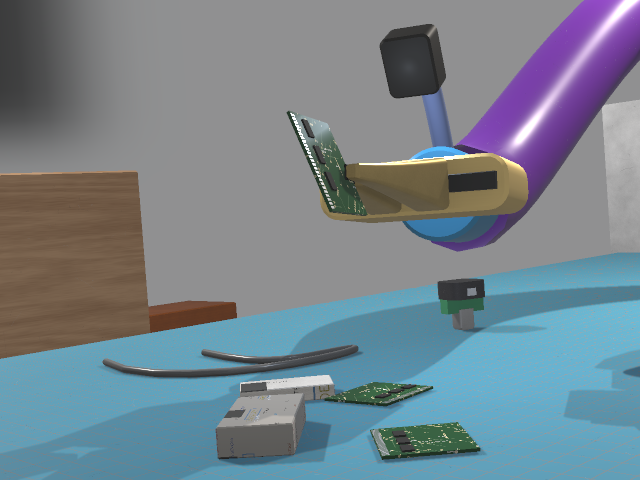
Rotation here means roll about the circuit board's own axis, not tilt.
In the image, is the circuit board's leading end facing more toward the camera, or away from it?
toward

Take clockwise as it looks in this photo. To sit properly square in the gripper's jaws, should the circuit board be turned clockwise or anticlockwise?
clockwise
